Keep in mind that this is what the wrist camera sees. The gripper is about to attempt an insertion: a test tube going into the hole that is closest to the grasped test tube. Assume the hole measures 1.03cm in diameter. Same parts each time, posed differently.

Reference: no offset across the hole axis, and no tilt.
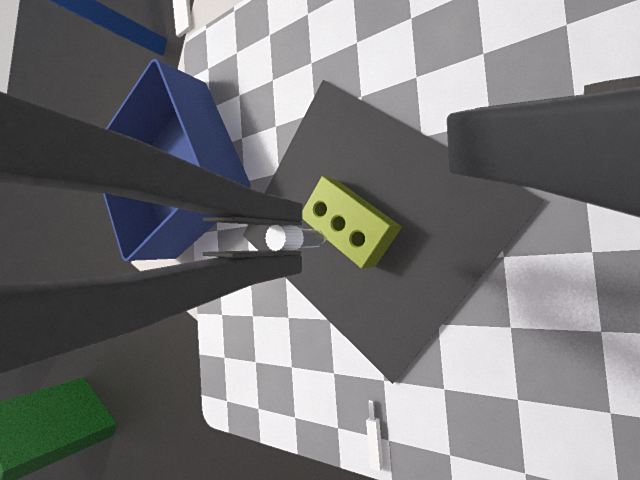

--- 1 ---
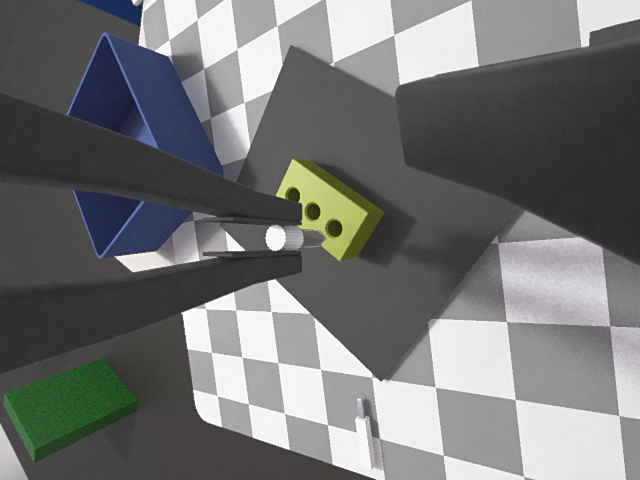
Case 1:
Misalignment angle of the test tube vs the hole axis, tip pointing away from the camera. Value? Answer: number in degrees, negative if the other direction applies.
+2

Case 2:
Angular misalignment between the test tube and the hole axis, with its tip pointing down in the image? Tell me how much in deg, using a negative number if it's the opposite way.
+5

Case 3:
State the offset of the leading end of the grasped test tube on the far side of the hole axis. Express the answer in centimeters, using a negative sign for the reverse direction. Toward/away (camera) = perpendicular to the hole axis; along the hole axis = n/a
-0.02

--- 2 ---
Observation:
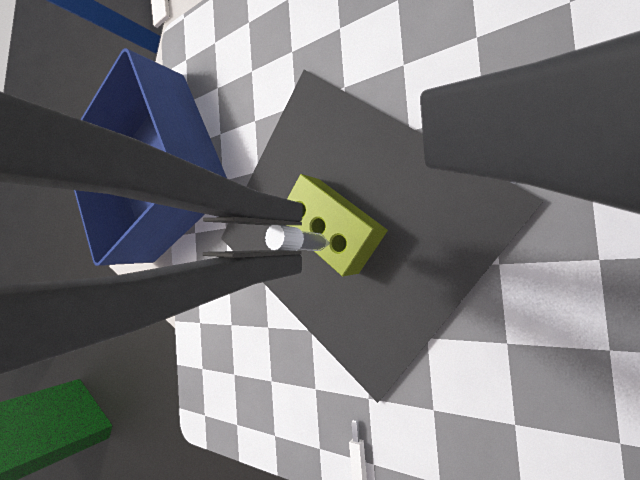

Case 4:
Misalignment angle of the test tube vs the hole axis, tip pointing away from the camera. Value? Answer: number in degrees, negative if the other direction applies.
-3

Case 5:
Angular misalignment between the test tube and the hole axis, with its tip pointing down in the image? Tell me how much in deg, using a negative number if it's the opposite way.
+4

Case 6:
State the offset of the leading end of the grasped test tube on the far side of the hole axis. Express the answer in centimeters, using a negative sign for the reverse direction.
-0.18

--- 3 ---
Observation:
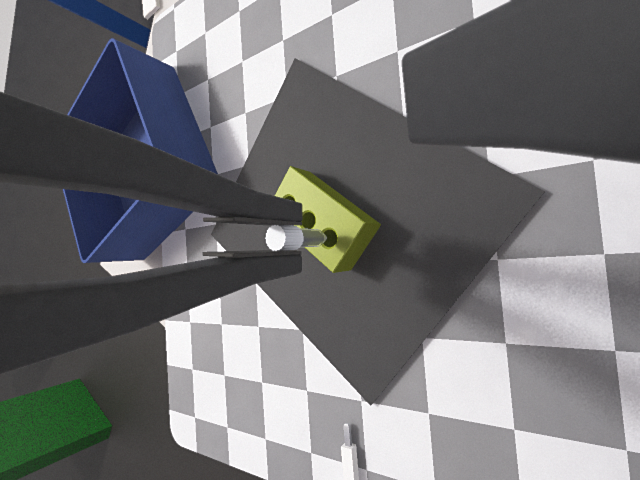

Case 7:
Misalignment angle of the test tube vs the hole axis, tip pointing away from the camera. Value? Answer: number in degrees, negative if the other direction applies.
0

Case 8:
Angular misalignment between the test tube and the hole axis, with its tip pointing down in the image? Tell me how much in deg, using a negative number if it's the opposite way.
0

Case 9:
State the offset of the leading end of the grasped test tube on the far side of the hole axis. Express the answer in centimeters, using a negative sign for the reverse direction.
+0.03

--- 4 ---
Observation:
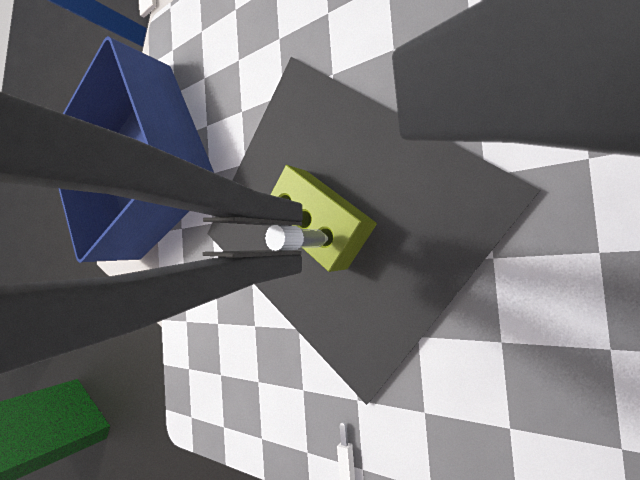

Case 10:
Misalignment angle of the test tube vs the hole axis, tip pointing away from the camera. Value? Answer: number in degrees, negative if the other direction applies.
-2

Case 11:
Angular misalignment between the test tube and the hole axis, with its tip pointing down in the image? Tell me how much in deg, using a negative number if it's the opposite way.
0

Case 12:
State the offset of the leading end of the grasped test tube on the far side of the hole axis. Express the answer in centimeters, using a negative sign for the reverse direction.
-0.22
